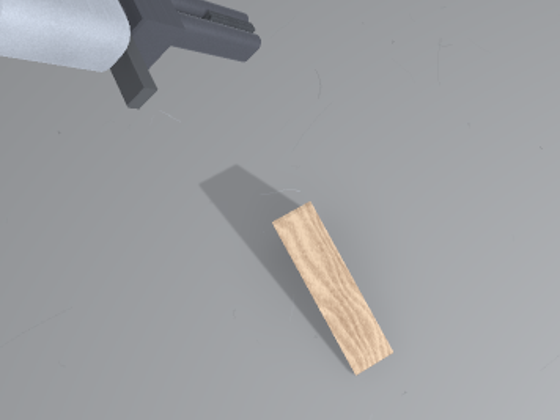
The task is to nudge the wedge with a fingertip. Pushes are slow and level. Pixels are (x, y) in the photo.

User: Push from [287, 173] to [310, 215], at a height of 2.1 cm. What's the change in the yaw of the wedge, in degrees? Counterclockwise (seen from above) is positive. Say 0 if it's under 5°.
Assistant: 0
